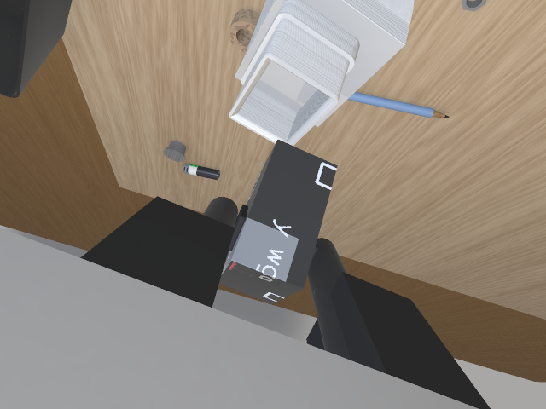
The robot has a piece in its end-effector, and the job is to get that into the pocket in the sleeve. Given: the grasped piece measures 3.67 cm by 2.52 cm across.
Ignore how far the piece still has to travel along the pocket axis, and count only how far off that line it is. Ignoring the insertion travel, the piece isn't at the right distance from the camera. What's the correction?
Bring it closer to the camera.
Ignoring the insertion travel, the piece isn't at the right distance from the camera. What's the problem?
It's too far from the camera.
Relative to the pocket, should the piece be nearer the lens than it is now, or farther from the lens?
Nearer
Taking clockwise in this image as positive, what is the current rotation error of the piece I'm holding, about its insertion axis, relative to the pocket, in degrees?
-9.6°
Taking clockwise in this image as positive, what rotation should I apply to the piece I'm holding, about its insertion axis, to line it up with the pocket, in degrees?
+9.6°
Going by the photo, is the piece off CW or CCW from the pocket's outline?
It's off 9.6° CCW.
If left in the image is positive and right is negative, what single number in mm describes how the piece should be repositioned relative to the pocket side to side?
+15.3 mm
